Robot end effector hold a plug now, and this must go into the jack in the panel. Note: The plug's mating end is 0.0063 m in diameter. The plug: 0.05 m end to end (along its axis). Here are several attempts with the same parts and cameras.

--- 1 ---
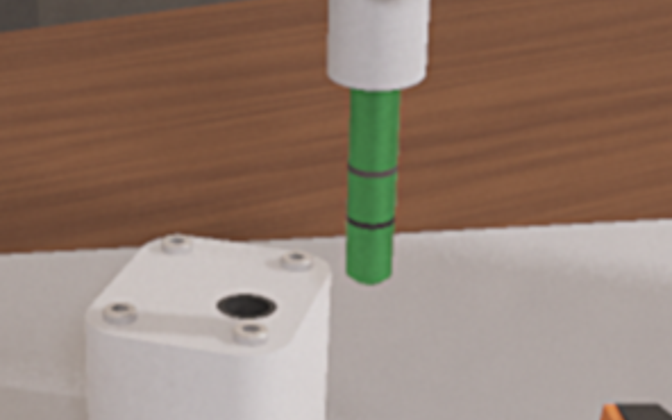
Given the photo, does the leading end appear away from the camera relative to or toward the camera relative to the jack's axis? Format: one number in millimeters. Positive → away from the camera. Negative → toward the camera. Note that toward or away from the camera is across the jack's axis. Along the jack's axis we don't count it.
-9
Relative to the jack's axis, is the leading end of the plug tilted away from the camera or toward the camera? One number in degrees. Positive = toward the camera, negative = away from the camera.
-4.9
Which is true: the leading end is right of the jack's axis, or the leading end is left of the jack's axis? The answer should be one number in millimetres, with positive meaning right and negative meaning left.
+17
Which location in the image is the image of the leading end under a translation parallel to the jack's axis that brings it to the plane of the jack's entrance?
(365, 340)

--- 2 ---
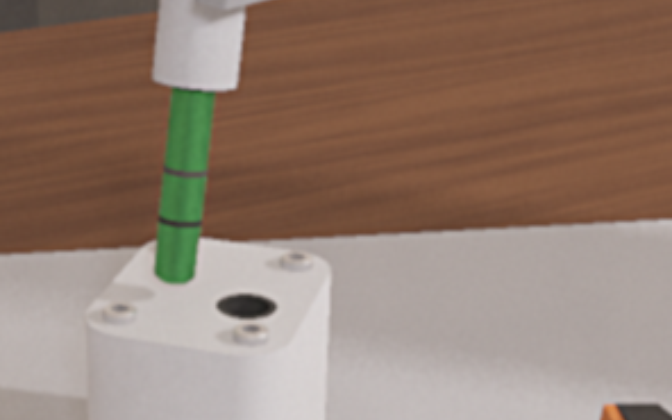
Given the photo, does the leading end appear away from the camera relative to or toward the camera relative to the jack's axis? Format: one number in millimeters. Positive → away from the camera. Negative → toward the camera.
+2
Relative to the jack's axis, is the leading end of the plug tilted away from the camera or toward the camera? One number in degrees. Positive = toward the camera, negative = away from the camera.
+7.8
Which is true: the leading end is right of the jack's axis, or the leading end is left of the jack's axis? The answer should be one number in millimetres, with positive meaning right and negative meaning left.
-11
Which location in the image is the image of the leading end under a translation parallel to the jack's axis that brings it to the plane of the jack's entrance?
(173, 298)

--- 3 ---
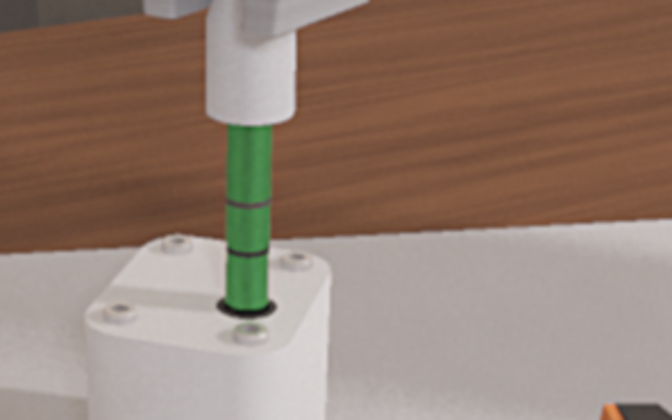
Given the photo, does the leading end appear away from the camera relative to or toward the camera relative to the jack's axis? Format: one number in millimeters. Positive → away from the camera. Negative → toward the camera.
0
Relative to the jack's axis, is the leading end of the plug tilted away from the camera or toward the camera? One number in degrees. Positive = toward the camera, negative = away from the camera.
0.0
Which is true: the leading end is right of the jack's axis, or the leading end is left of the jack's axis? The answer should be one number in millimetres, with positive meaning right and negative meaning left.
0
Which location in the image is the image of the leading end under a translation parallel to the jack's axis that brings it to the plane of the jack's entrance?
(246, 306)

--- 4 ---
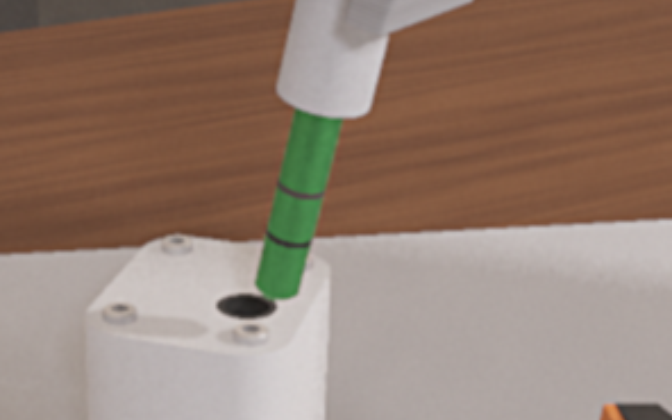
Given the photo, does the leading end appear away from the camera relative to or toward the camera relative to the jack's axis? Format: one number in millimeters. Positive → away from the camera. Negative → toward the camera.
-9
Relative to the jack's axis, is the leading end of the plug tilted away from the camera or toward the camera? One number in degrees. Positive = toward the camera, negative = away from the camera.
-5.7
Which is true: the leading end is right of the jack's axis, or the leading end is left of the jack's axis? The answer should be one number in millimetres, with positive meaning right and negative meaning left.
+4
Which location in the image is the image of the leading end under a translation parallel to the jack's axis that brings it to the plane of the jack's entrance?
(274, 336)
